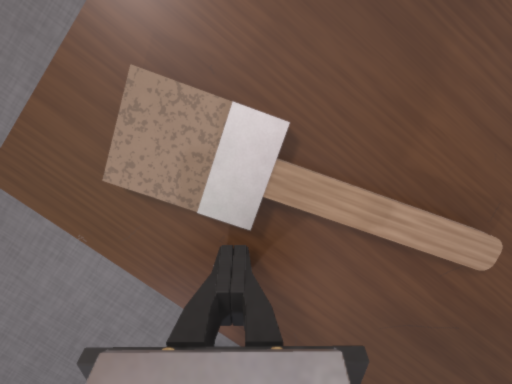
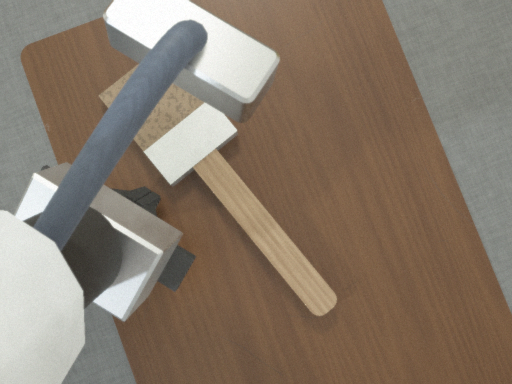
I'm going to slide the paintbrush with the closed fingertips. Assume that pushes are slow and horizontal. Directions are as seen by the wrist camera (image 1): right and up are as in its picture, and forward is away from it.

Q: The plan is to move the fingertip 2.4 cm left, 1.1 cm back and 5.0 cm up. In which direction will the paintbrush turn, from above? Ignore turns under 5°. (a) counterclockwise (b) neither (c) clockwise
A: c

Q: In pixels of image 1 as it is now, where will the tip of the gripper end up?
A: (181, 161)

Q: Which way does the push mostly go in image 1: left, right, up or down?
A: up

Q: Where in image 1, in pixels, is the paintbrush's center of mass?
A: (271, 177)

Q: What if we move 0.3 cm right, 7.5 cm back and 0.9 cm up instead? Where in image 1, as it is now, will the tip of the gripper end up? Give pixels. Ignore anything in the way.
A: (223, 303)

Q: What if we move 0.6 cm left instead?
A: (223, 261)

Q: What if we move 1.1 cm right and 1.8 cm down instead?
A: (256, 297)
